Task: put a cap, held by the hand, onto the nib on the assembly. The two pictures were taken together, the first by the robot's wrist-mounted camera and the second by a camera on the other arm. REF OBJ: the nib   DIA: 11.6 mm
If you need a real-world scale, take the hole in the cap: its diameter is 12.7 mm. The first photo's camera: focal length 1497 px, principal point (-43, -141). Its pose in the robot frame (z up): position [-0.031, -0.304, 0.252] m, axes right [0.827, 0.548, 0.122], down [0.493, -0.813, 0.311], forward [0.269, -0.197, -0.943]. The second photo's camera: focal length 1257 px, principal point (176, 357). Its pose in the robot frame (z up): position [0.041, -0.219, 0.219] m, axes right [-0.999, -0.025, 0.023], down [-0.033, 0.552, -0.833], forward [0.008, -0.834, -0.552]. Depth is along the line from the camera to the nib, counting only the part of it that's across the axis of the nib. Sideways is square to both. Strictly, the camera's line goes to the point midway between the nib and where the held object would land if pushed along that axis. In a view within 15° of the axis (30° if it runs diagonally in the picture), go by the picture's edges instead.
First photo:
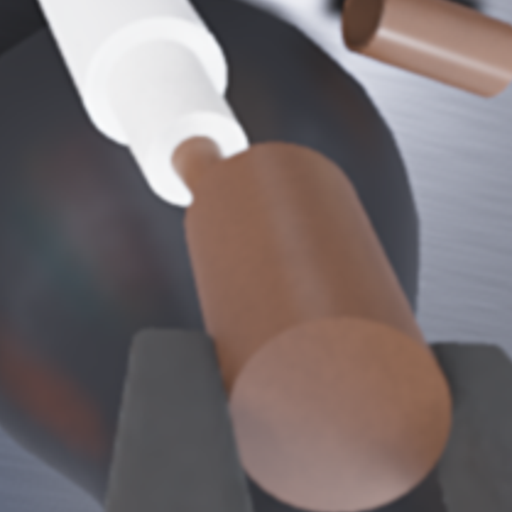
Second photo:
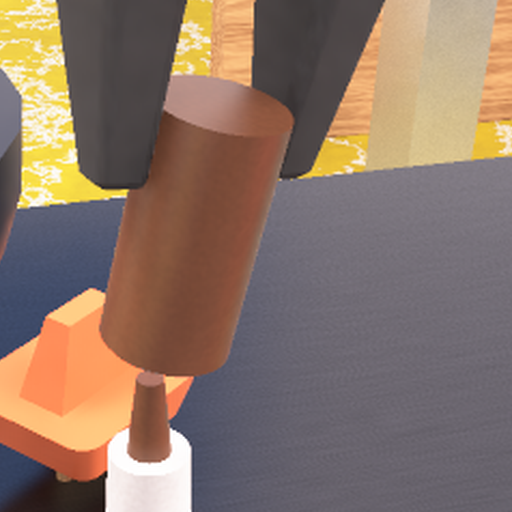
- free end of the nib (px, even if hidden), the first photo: (228, 217)
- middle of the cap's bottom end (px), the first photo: (271, 221)
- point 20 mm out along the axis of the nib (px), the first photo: (300, 347)
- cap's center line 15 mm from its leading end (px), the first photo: (302, 309)
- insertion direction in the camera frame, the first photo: [-0.12, -0.31, 0.94]
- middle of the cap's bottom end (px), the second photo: (163, 340)
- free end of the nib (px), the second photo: (150, 378)
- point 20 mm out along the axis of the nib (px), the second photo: (152, 232)
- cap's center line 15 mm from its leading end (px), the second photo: (191, 226)
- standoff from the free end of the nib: 8.4 mm
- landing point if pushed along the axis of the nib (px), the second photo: (162, 399)
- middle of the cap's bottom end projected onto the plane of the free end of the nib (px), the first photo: (243, 173)
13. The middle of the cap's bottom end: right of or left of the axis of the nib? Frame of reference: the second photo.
right
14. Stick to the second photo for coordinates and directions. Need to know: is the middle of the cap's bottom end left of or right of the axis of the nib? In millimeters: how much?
1.5 mm right
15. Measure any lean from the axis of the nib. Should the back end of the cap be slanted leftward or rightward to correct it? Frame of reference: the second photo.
It should be slanted leftward.
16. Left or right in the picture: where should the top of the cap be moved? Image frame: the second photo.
Left
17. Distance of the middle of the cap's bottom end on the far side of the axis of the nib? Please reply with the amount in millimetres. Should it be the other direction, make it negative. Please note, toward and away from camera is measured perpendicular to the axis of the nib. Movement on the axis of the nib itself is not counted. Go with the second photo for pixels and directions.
-4.6
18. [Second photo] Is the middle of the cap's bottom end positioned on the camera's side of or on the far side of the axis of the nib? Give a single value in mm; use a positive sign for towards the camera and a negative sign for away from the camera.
+4.6
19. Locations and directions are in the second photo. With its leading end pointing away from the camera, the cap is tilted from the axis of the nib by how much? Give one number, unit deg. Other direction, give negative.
-1
